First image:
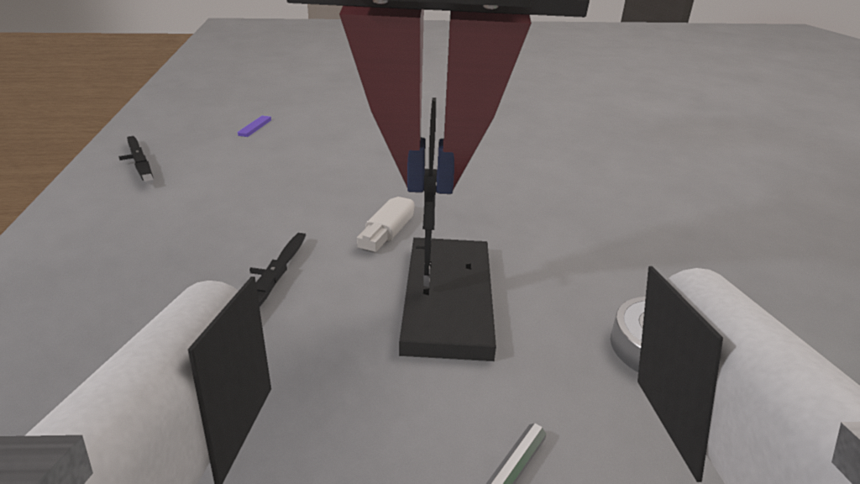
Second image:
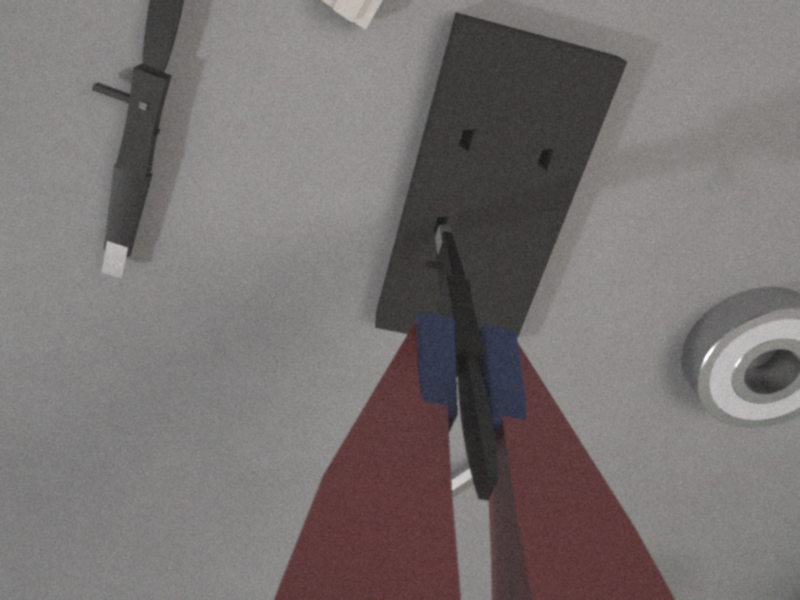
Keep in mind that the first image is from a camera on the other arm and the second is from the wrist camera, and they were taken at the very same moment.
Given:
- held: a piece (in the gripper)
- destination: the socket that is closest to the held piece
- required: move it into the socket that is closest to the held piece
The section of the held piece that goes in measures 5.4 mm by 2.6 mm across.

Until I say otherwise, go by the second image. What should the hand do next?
It's lined up and straight, so guide it straight in.
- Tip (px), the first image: (426,283)
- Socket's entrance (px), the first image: (426,291)
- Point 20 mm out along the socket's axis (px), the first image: (427,256)
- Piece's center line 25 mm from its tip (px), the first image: (428,238)
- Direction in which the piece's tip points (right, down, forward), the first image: [-0.04, 0.85, 0.53]
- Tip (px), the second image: (442,232)
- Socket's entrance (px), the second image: (440,225)
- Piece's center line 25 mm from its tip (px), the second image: (450,277)
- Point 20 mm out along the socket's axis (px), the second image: (446,258)
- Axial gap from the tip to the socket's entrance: 4.6 mm
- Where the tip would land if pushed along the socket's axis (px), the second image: (440,225)
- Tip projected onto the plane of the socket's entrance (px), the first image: (426,291)
